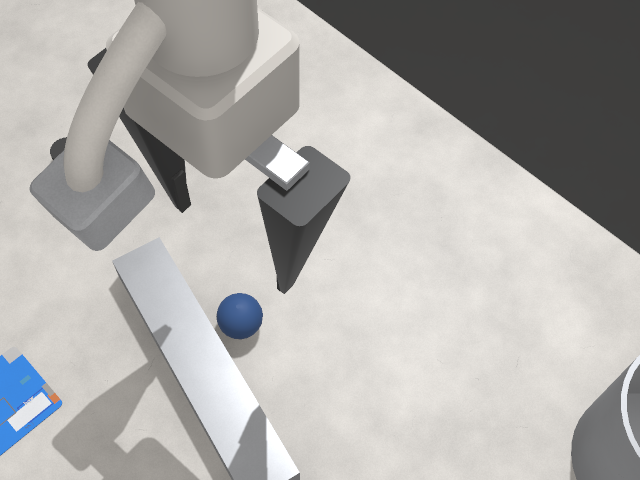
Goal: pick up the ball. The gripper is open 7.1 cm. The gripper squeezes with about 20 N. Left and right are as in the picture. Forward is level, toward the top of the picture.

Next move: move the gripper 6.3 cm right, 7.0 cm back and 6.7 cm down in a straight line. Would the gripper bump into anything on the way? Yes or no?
No
